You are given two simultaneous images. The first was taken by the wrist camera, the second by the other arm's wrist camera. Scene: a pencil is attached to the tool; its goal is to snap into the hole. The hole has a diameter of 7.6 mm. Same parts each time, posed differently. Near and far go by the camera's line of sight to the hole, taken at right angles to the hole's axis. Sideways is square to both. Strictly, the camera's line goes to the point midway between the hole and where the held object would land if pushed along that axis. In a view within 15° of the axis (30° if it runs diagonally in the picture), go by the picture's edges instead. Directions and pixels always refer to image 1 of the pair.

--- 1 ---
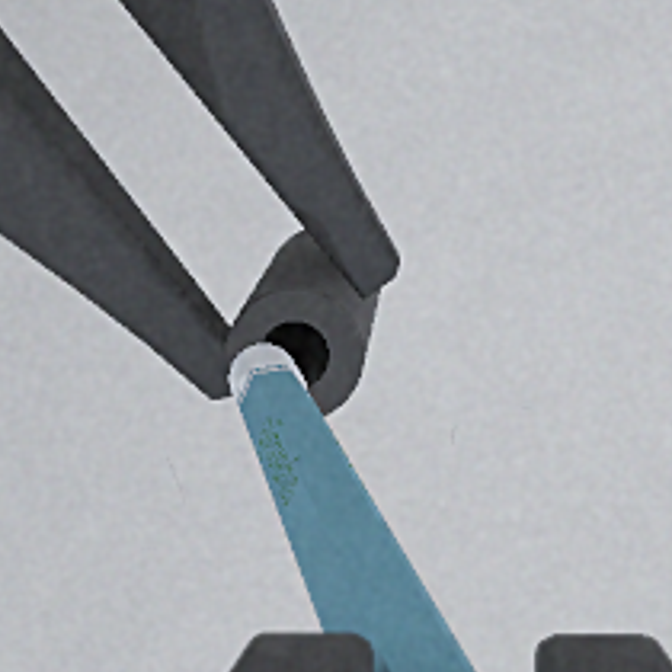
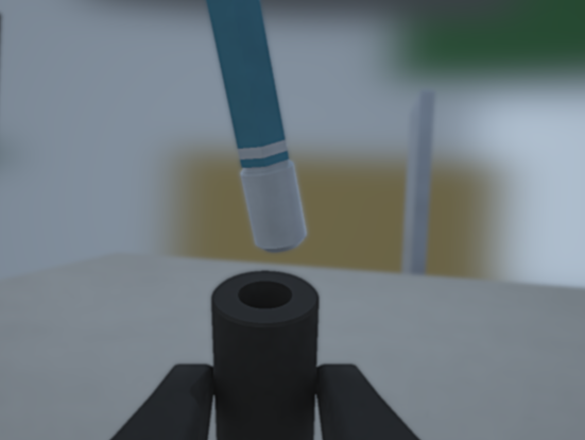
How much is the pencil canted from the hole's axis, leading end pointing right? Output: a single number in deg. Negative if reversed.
-11
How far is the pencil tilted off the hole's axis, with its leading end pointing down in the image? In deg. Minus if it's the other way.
3
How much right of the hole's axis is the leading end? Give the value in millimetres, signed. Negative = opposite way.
-2.6
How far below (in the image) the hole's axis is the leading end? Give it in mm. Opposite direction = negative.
0.3
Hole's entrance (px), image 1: (294,355)
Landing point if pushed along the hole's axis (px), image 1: (270,357)
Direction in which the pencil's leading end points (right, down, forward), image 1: [-0.18, -0.05, 0.98]

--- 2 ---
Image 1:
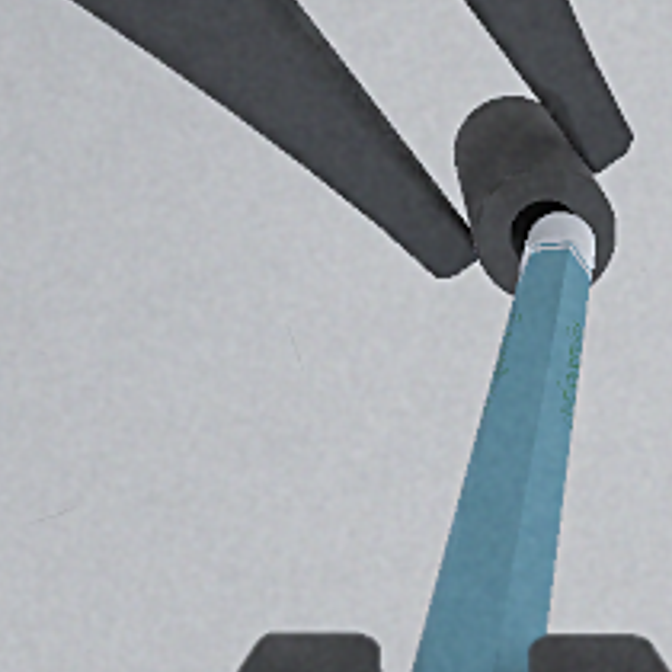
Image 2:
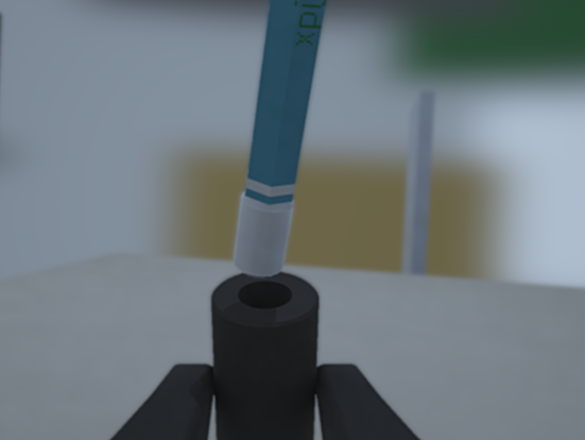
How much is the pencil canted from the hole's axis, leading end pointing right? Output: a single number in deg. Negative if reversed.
9
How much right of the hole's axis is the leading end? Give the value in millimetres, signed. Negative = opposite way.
1.2
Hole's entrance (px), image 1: (545,235)
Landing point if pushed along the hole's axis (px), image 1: (557,234)
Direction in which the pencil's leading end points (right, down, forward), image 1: [0.13, -0.19, 0.97]

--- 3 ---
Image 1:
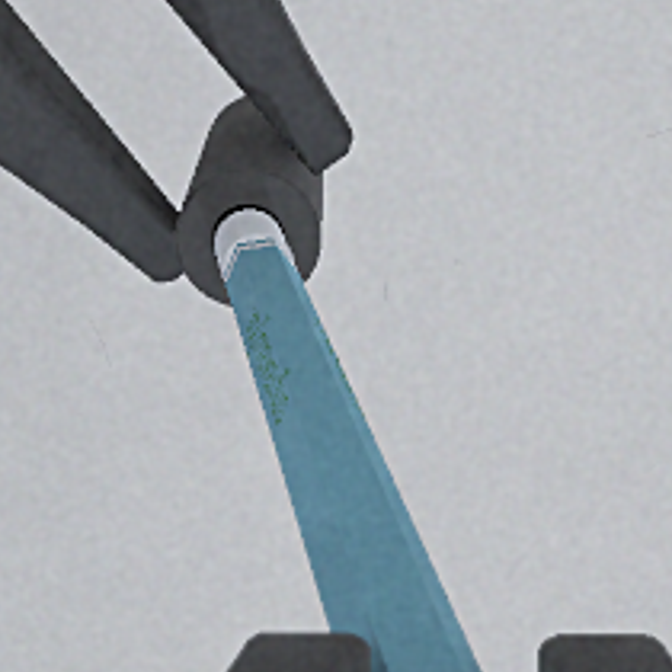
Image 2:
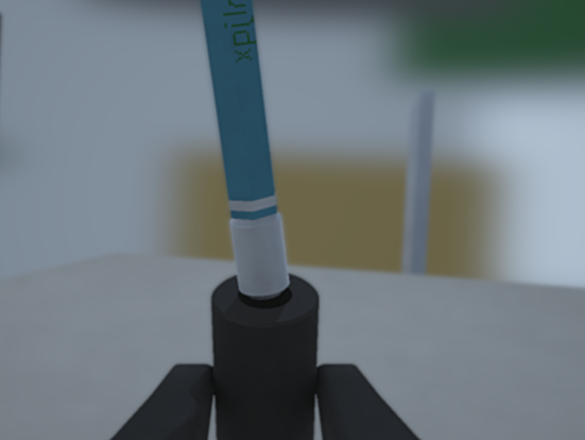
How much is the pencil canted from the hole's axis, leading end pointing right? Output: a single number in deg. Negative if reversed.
-8
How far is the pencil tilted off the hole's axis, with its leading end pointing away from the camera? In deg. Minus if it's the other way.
2
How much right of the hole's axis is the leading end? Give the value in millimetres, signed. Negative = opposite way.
0.0
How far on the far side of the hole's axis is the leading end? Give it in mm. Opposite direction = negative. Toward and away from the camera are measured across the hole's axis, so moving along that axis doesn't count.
-0.1
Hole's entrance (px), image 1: (248,239)
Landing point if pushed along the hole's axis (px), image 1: (248,239)
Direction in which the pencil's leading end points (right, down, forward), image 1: [-0.19, -0.20, 0.96]
